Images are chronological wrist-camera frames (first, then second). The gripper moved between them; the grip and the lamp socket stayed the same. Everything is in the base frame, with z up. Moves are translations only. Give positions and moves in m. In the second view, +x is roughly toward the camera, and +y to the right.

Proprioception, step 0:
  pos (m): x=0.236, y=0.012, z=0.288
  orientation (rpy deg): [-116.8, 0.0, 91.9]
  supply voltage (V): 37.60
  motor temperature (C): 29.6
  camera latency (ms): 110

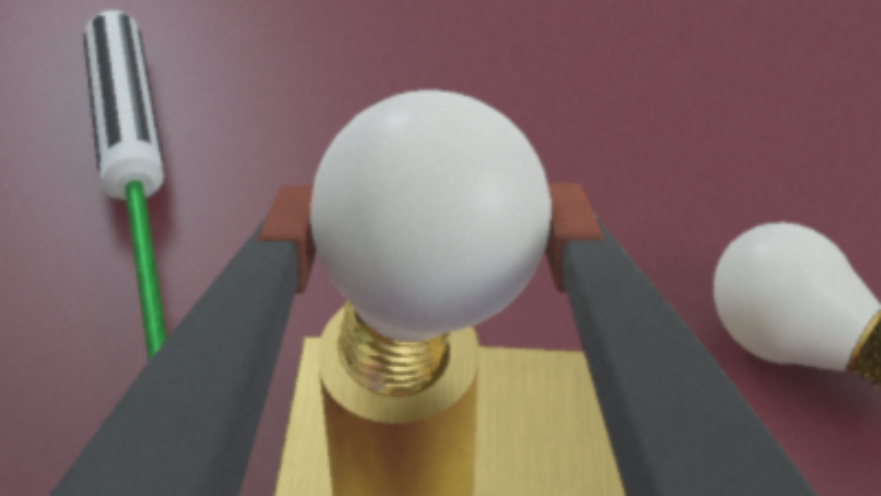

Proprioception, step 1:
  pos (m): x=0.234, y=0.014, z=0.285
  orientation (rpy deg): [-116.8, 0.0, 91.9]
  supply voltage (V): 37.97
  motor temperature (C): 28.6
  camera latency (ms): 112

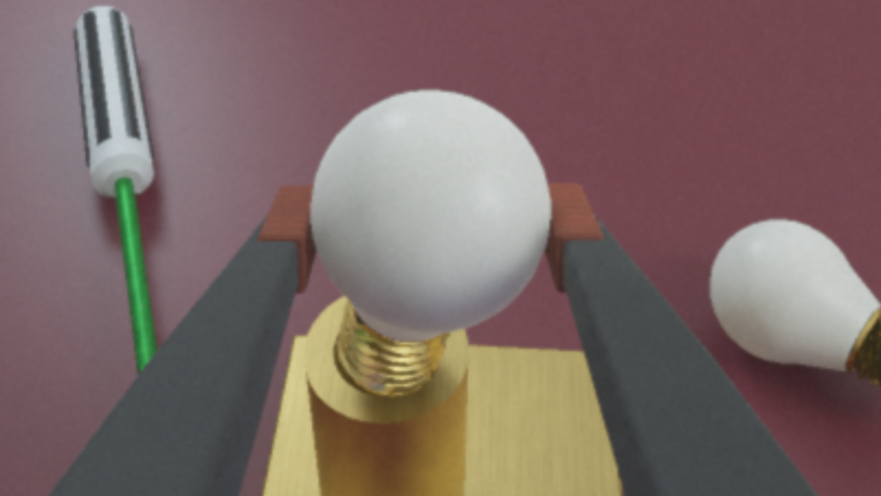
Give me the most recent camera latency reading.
112 ms

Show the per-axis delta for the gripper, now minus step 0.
x=-0.002, y=0.002, z=-0.003

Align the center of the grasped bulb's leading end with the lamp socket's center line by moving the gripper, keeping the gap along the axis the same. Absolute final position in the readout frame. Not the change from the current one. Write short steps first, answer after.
Now at x=0.234, y=0.014, z=0.285
Move by x=-0.002, y=-0.001, z=0.000
x: 0.234 - 0.002 = 0.232
y: 0.014 - 0.001 = 0.013
z: 0.285 + 0.000 = 0.285
Final answer: x=0.232, y=0.013, z=0.285
